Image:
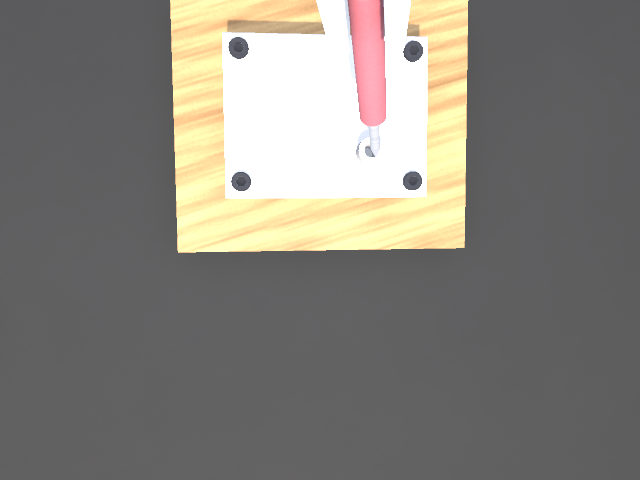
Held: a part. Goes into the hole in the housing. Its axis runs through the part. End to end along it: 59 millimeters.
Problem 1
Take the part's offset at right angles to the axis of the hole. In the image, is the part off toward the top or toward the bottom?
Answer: Bottom
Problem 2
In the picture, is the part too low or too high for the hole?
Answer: It's too low in the picture.
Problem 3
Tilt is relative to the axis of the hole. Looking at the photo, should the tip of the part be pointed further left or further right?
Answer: It should be pointed further left.
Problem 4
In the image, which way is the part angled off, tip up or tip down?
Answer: Tip down
